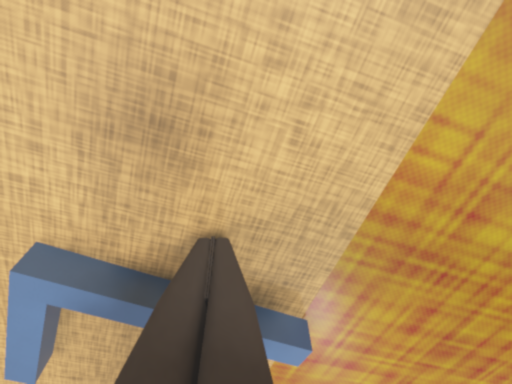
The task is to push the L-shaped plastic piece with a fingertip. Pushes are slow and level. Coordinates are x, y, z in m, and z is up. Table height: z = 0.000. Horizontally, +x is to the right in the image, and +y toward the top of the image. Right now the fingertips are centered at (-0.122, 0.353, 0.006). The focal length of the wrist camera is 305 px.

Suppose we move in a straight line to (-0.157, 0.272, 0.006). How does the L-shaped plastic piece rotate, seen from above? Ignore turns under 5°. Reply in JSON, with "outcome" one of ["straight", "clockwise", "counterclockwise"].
{"outcome": "clockwise"}

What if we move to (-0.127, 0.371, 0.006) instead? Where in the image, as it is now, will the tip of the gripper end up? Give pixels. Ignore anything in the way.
(198, 211)
